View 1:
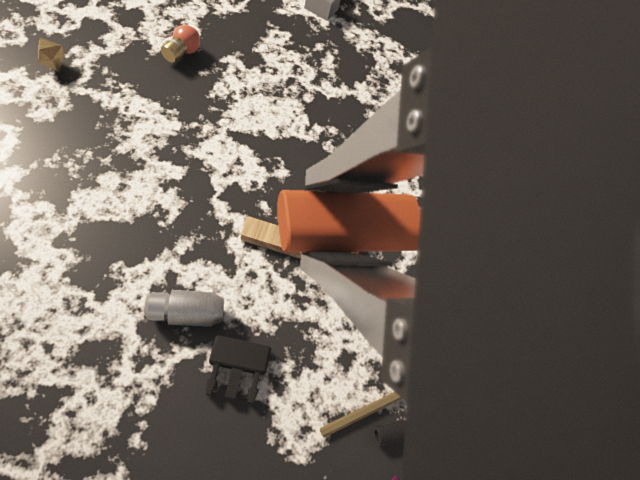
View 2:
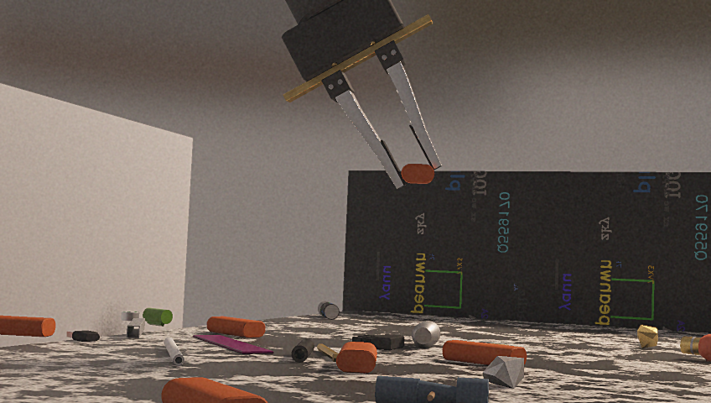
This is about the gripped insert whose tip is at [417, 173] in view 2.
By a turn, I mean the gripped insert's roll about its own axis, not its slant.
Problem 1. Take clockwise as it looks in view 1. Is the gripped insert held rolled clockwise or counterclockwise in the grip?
Counterclockwise
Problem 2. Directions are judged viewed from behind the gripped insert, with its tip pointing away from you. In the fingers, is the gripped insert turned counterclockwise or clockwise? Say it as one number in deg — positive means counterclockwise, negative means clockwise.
+30
